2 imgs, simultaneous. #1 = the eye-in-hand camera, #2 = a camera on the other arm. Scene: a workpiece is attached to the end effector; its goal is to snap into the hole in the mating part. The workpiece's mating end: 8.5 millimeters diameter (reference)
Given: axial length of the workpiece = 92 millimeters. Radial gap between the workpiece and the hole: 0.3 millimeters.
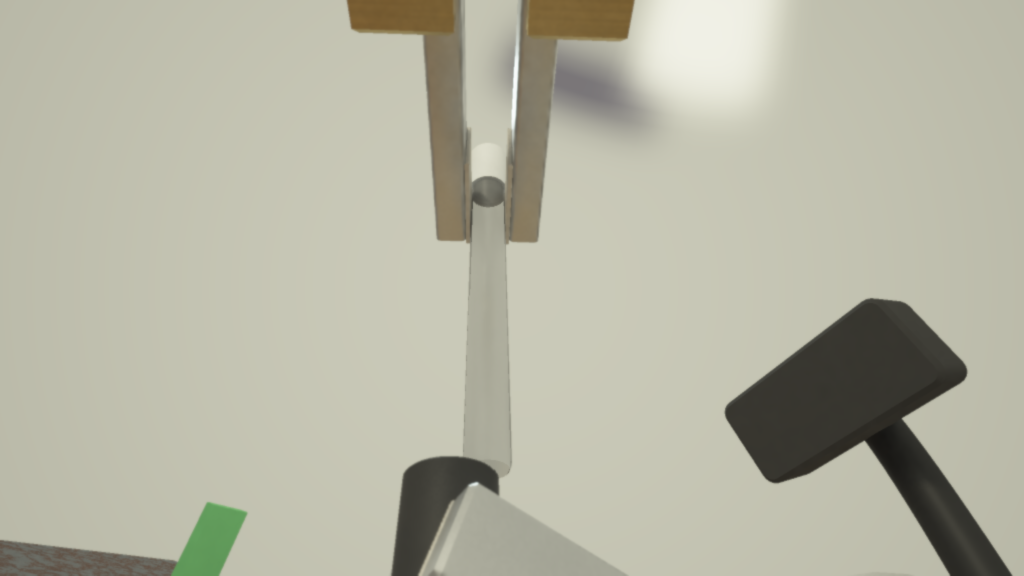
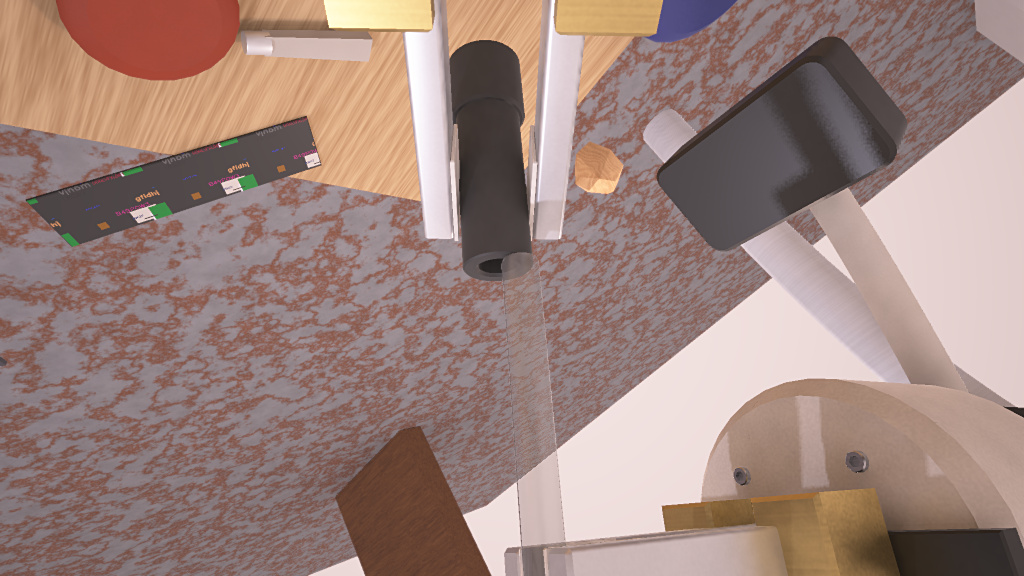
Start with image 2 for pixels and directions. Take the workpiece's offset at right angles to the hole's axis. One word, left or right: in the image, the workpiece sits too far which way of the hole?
right
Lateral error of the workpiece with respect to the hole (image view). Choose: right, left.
Right
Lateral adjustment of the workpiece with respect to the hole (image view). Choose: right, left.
Left
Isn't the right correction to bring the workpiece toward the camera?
No
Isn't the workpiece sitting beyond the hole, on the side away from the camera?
No
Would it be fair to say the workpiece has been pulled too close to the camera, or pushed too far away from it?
pulled
